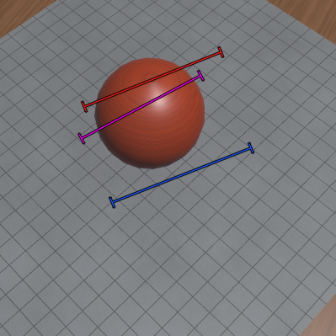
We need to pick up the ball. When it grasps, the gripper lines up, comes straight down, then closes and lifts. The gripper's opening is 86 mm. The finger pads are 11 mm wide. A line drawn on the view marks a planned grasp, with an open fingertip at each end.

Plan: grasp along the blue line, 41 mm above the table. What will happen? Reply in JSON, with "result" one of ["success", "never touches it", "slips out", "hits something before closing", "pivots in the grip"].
{"result": "never touches it"}
